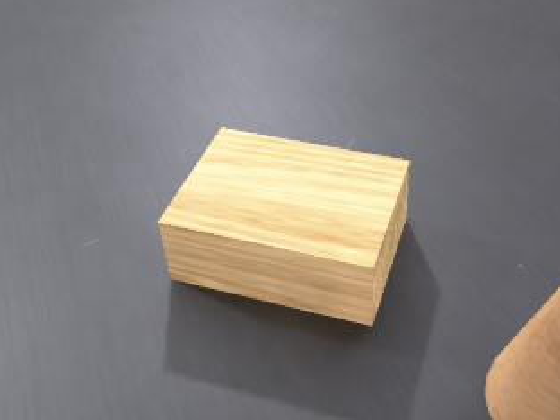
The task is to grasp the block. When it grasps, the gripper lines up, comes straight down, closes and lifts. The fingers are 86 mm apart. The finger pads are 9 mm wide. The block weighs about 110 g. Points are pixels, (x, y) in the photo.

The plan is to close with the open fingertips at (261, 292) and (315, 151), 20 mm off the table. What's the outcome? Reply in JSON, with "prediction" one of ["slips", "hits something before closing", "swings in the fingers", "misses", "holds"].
{"prediction": "holds"}
